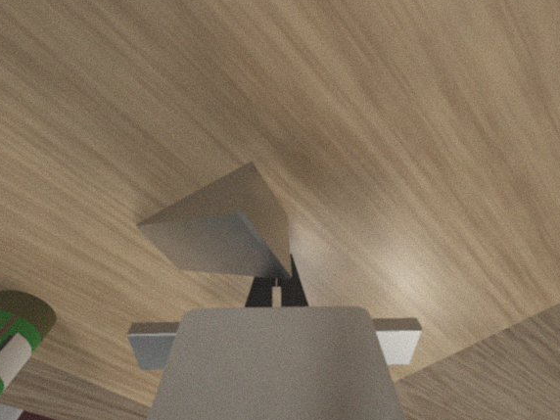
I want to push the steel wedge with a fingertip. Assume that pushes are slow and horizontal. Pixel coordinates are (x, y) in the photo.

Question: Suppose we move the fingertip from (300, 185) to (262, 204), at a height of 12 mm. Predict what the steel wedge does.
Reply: It slides along with almost no turn.
